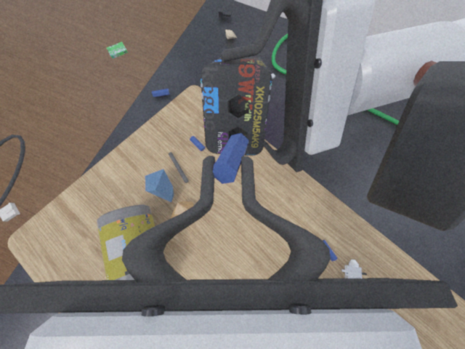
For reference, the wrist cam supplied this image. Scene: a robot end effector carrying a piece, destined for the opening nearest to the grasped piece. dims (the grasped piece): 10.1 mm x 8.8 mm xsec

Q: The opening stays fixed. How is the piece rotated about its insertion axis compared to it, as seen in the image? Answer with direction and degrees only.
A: clockwise 10 degrees
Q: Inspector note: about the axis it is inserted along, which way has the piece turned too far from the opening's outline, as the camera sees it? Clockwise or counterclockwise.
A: clockwise
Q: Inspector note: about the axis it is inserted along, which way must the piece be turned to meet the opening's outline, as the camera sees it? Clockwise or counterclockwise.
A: counterclockwise
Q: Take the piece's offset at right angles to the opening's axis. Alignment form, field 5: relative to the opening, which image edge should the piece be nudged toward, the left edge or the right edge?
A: Left edge
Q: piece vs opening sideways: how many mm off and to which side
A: 1 mm, right
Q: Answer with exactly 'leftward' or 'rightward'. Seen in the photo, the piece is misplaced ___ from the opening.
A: rightward
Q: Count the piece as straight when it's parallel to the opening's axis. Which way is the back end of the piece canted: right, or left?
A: It's canted left.
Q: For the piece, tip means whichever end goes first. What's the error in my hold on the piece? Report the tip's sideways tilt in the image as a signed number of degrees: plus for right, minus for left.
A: 9°
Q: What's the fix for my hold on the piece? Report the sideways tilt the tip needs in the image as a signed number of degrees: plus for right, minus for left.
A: -9°
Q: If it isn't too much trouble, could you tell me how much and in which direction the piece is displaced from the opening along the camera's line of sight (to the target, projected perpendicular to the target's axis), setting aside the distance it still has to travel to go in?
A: 4 mm toward the camera
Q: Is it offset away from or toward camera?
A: Toward
